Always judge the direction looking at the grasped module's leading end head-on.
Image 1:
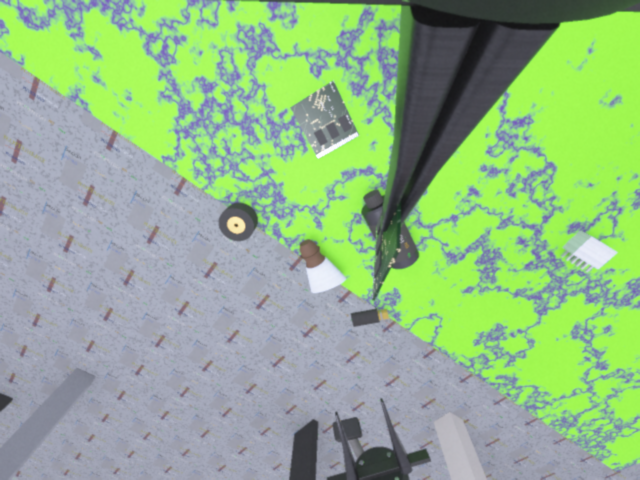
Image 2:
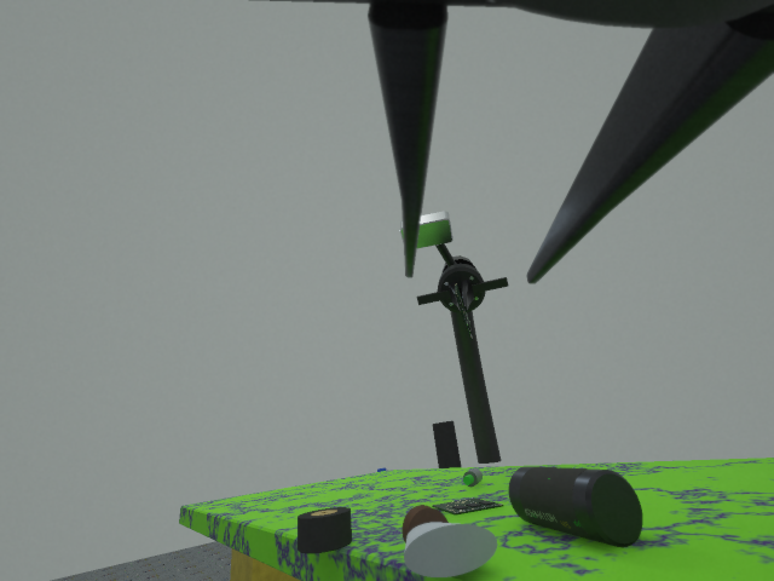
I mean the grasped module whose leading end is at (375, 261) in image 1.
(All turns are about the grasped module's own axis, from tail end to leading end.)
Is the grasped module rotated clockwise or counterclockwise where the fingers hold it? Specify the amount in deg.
counterclockwise, 6 deg
